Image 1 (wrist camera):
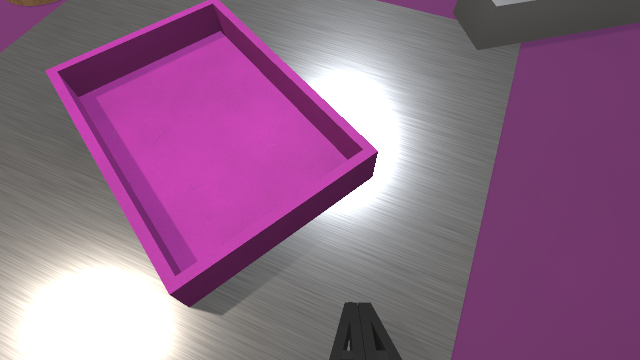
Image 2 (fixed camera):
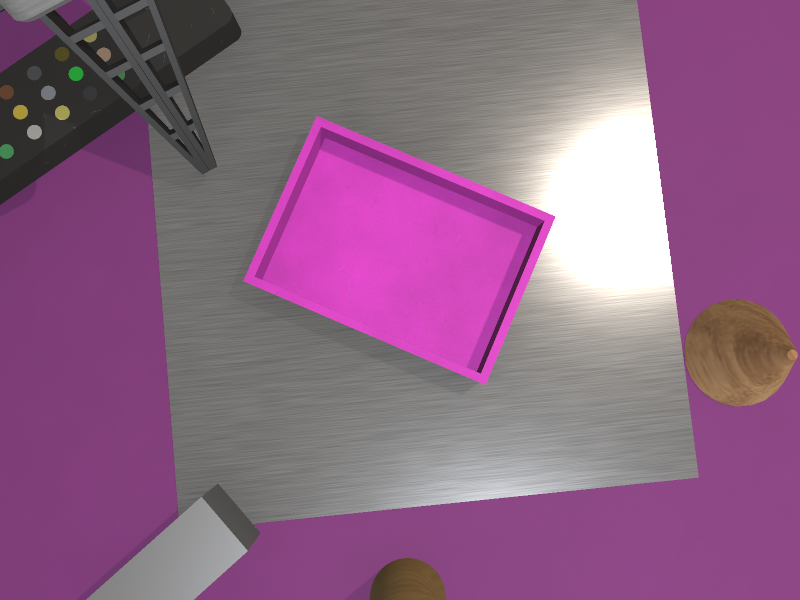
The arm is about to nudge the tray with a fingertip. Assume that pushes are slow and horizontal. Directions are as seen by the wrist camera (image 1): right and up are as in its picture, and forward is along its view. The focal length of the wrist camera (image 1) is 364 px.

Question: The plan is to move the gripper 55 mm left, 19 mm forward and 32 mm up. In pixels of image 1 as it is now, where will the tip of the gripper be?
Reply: [199, 202]

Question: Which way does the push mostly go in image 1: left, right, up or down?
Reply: left

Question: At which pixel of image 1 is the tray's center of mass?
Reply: [207, 128]

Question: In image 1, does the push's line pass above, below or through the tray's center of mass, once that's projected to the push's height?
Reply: Below it

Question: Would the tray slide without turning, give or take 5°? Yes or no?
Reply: No
